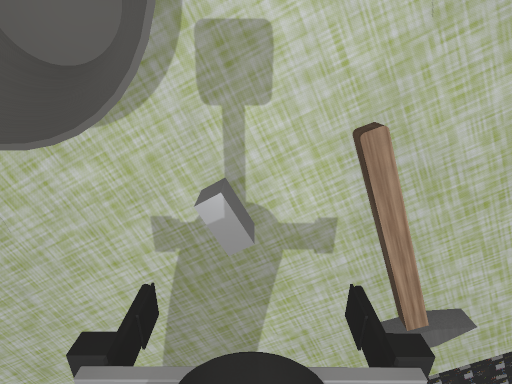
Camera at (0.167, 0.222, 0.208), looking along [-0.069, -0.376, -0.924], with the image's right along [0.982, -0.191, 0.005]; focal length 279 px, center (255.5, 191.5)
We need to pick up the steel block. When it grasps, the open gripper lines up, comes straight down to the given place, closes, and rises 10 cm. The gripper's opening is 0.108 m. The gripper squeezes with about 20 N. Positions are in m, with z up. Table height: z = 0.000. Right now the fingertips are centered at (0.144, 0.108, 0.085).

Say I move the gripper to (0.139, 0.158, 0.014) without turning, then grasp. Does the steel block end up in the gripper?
No.
